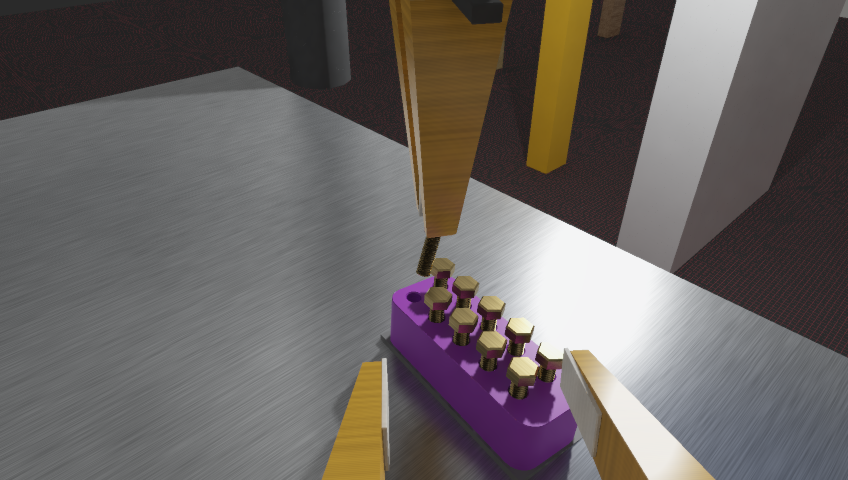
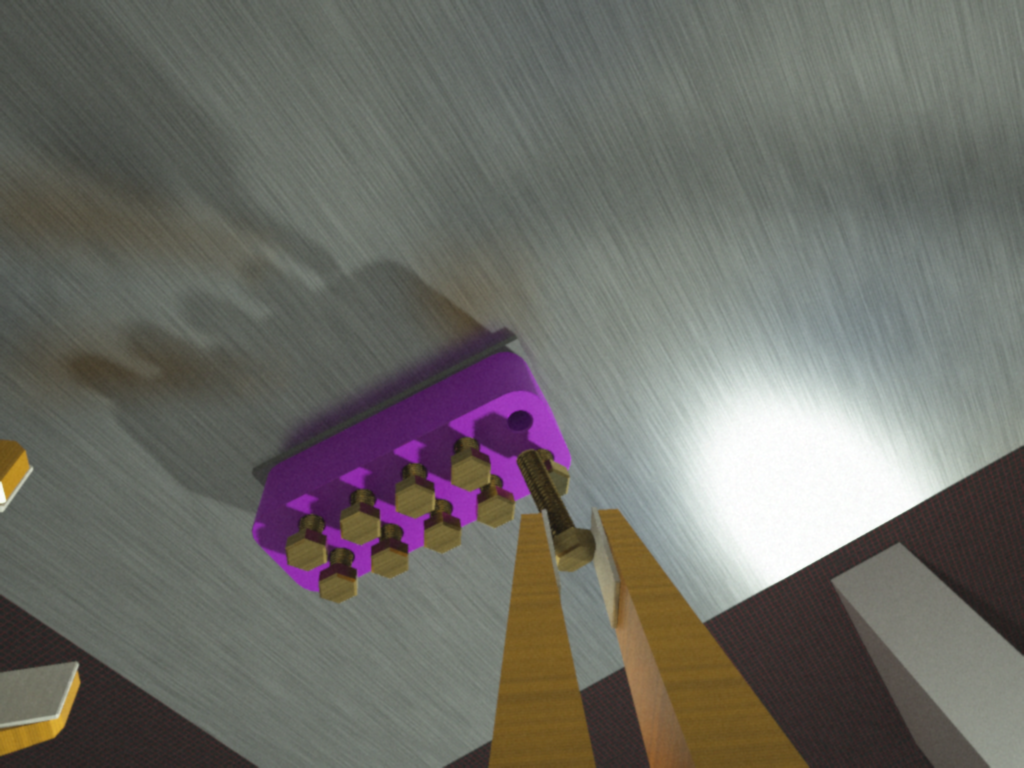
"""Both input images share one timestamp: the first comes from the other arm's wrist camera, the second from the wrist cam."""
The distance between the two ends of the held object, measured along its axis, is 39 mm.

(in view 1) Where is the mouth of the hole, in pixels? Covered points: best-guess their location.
(414, 296)
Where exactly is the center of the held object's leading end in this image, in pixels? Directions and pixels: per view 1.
(422, 273)
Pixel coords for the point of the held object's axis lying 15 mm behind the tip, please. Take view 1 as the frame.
(430, 248)
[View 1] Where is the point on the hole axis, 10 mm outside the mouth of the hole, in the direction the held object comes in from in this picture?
(415, 282)
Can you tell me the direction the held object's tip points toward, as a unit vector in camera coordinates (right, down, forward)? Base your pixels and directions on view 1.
[-0.25, 0.92, 0.31]
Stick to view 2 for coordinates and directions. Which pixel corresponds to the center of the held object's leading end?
(527, 457)
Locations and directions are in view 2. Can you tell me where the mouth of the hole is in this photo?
(519, 421)
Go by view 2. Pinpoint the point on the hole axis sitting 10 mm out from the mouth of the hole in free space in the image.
(524, 438)
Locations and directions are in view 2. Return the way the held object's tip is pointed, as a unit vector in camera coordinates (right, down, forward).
[-0.33, -0.64, 0.69]
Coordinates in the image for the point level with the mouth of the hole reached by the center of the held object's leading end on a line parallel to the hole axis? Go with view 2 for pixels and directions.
(518, 431)
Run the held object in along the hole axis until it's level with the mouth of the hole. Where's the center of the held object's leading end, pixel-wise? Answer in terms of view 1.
(421, 296)
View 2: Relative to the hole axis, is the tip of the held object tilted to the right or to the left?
left
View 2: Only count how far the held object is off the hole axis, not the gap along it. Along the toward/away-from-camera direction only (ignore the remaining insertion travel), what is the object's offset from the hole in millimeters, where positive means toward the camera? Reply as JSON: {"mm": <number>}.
{"mm": -4}
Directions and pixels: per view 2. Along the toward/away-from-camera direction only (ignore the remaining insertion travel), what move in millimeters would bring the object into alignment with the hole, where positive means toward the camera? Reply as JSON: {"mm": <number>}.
{"mm": 4}
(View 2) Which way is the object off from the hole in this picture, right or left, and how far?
Left, 1 mm
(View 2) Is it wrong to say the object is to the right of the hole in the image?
Yes
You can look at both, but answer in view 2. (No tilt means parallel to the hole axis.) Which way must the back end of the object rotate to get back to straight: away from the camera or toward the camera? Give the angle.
Toward the camera, 16°
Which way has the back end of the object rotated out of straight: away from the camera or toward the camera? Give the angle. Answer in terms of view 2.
Away from the camera, 16°
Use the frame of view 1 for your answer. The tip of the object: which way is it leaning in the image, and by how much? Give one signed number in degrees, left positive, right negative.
11°
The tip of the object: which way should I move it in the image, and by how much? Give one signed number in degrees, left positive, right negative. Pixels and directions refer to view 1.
-11°
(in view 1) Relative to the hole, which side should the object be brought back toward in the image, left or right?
Left
